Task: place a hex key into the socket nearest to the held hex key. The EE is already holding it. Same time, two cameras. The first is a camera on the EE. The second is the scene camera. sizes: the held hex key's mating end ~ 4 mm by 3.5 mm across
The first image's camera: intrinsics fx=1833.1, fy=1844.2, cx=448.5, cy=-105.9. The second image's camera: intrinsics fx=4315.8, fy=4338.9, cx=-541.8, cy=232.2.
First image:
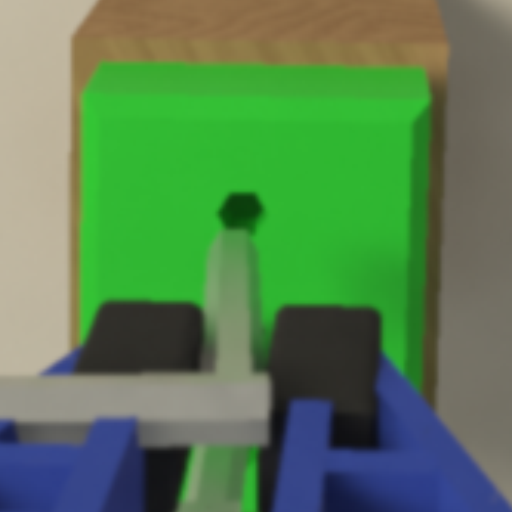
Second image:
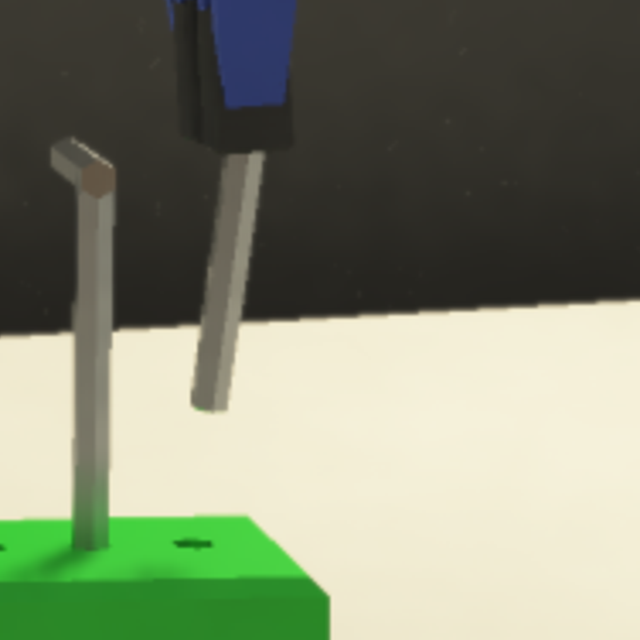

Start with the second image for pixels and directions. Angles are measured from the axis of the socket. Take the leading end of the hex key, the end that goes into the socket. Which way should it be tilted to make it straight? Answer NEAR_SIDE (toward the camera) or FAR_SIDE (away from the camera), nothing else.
NEAR_SIDE
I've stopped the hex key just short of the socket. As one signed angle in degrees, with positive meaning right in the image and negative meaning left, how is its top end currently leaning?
7°
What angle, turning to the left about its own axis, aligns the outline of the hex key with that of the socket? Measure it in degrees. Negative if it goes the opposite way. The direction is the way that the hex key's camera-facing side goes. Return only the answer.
0
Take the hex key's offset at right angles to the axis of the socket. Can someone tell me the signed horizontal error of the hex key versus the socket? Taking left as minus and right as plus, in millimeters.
+1 mm
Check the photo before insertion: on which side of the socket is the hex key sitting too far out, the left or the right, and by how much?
The right, 1 mm
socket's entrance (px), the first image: [242, 214]
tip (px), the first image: [233, 250]
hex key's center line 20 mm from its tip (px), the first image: [233, 311]
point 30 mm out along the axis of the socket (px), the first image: [219, 338]
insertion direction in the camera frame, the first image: [-0.06, -0.13, 0.99]
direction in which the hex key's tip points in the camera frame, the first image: [-0.12, -0.02, 0.99]
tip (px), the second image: [208, 409]
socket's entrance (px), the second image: [193, 543]
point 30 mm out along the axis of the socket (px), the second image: [198, 253]
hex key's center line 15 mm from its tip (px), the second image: [228, 265]
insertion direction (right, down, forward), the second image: [0.01, 0.99, 0.16]
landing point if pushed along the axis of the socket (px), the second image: [205, 543]
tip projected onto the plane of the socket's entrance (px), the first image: [242, 200]
